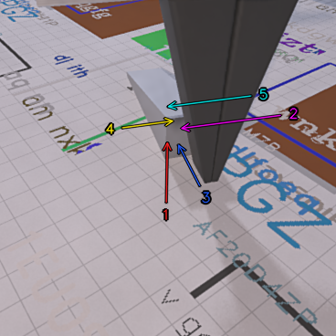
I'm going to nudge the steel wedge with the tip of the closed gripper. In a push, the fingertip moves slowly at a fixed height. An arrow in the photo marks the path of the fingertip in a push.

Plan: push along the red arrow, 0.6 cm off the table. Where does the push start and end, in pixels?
From (166, 202) to (167, 142)

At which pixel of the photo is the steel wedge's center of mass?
(168, 107)

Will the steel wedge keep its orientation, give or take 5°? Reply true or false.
true
